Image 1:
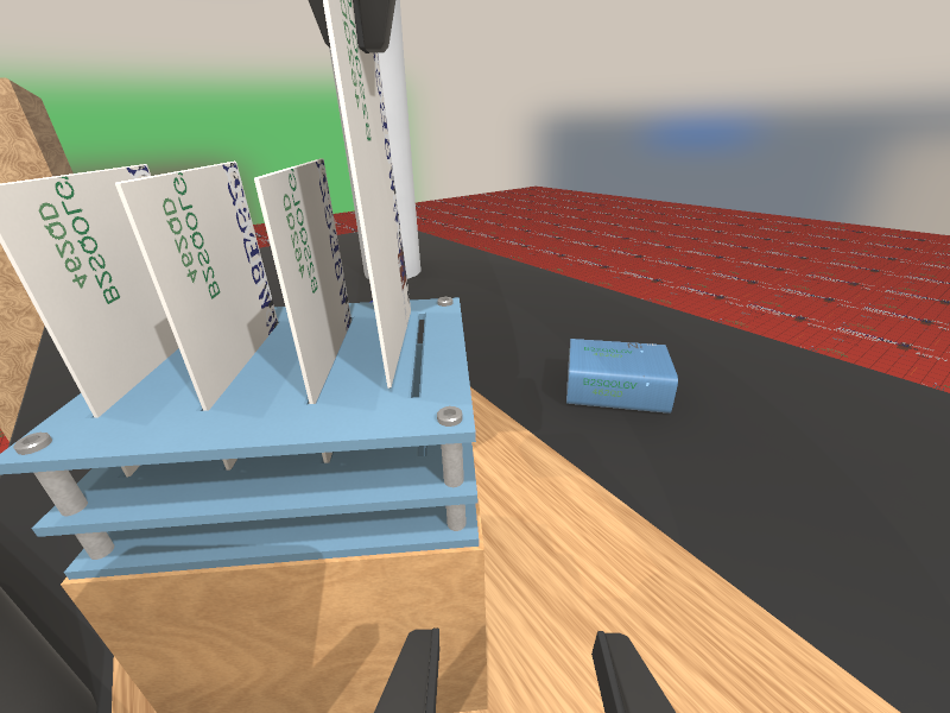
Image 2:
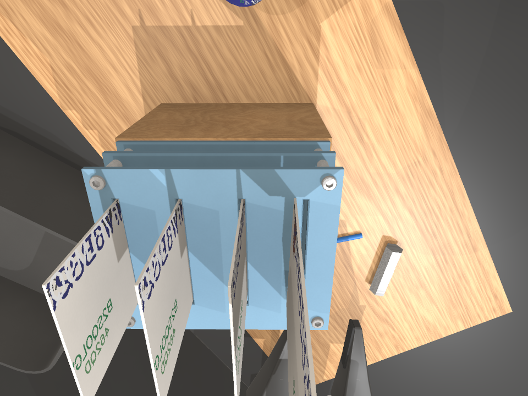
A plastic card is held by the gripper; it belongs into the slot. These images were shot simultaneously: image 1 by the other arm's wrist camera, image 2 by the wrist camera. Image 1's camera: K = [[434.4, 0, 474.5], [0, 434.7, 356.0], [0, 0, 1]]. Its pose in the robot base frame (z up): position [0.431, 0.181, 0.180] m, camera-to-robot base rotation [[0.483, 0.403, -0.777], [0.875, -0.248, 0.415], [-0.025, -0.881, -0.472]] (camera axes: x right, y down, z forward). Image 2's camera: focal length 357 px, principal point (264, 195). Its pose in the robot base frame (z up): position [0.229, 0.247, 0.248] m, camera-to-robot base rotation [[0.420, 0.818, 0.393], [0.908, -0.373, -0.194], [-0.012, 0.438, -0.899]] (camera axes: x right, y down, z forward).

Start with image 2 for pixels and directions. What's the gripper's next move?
Roll the plastic card 2° counterclockwise, as seen from its tail end. Shift the plastic card 5.1 mm right and 2.3 mm away from the camera. Then push it straight in.
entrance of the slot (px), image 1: (418, 346)
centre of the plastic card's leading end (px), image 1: (401, 343)
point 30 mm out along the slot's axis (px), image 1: (409, 248)
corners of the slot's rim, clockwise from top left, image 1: (418, 312), (424, 312), (418, 395), (410, 396)
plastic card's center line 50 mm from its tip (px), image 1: (376, 166)
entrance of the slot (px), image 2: (302, 256)
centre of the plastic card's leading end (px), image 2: (290, 254)
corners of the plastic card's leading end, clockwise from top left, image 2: (293, 200), (296, 201), (288, 301), (286, 301)
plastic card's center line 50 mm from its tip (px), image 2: (295, 347)
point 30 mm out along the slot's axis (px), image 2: (310, 305)
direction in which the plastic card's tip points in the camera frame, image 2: [0.04, -0.42, 0.91]
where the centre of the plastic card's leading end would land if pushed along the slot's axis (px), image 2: (290, 253)
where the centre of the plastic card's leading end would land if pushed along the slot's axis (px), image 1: (401, 345)
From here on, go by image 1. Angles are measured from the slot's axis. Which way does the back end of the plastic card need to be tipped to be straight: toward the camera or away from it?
The back end needs to be tipped toward the camera.
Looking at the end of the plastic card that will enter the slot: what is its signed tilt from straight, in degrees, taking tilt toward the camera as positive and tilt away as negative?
2°
